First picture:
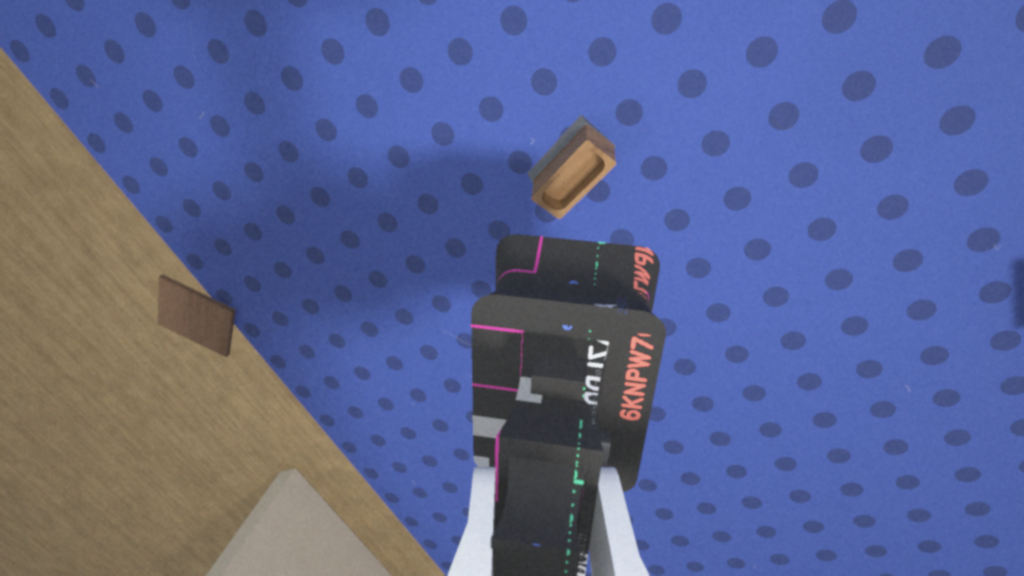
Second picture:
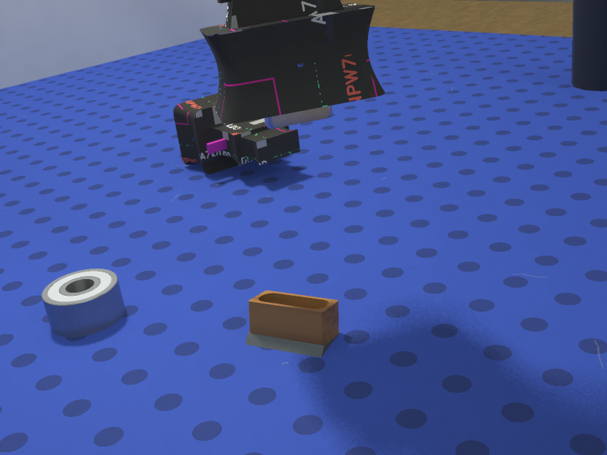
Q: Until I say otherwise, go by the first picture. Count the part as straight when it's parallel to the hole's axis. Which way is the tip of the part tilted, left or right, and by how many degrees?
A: Right, 4.4 degrees
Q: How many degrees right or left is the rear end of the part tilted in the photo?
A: 4.4° left.
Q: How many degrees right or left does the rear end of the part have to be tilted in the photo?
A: 4.4° right.
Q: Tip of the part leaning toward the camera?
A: No
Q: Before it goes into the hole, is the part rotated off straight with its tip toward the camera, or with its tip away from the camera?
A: It's rotated with its tip away from the camera.
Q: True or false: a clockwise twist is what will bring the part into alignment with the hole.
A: True
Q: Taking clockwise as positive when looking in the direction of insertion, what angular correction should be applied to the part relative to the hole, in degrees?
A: 37.0°
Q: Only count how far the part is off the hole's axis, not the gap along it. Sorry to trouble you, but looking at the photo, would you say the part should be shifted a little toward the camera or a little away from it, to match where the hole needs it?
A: toward
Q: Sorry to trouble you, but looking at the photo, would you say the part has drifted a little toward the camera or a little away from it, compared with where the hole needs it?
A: away
